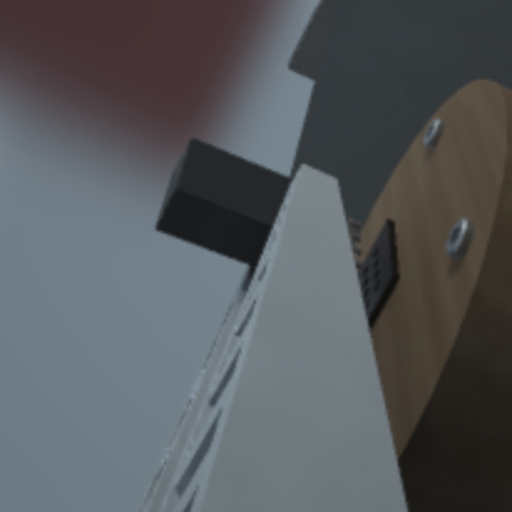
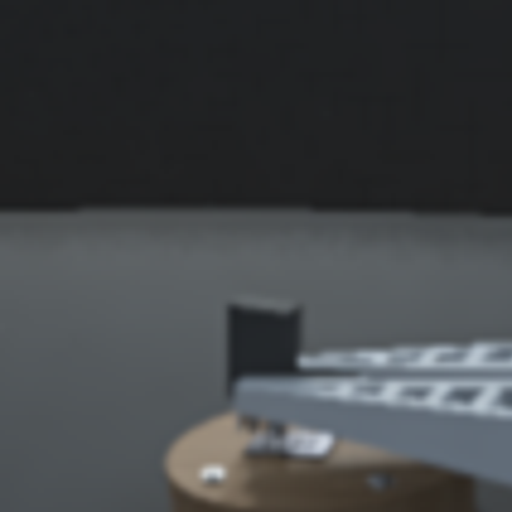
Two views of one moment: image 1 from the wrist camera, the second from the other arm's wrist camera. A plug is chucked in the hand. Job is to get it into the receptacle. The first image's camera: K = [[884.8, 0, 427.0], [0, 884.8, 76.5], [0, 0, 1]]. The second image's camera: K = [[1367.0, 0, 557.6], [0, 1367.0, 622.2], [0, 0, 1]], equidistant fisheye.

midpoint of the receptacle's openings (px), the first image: (371, 278)
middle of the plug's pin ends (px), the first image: (355, 253)
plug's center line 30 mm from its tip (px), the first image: (181, 184)
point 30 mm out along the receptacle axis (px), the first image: (192, 200)
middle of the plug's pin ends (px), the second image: (262, 432)
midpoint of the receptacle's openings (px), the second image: (290, 442)
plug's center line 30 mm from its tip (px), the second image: (265, 309)
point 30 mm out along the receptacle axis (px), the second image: (281, 319)
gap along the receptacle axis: 2.6 mm
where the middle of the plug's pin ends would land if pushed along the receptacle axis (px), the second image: (262, 442)
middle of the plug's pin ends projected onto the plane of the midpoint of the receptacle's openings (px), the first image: (369, 259)
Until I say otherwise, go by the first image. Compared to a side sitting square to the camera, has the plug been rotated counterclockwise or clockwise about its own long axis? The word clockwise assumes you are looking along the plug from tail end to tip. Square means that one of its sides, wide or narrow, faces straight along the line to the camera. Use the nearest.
clockwise
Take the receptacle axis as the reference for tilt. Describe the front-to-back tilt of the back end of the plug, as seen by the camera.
Leaning toward the camera
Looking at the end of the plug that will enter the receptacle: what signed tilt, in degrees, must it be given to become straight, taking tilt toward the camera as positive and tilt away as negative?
5°
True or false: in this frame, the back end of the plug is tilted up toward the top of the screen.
False
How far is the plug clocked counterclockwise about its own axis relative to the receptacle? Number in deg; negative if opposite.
-8
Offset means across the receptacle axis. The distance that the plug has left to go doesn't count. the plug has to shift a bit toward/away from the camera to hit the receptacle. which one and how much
toward, 6.1 mm
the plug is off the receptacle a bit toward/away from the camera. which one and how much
away, 6.1 mm
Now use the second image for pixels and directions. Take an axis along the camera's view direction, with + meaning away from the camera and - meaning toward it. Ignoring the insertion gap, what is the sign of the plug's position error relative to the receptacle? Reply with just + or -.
+
